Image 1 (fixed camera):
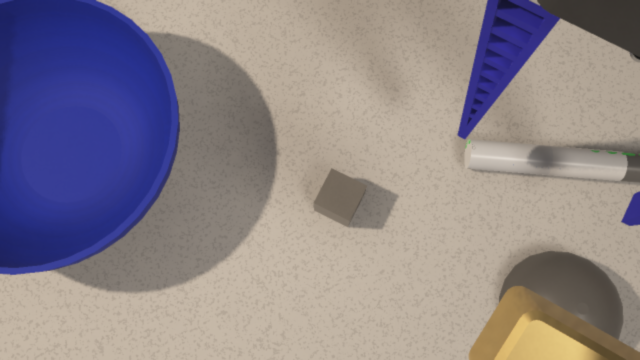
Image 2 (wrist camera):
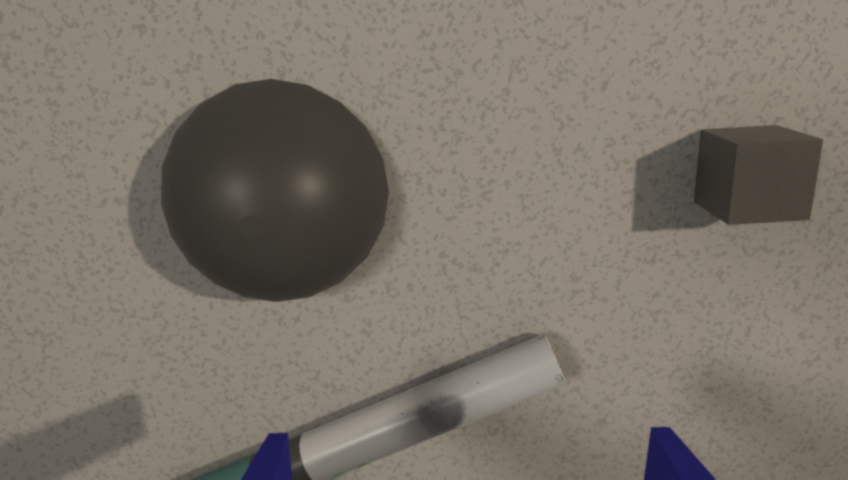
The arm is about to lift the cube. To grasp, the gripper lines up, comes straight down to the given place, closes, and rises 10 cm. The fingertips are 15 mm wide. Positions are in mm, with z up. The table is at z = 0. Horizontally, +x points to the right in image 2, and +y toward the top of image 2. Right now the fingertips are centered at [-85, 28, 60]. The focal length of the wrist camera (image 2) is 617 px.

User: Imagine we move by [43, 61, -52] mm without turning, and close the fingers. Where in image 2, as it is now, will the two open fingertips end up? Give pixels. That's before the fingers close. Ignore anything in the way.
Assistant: [476, 131] and [767, 128]

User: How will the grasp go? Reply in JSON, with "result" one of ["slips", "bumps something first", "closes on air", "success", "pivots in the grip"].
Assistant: {"result": "bumps something first"}
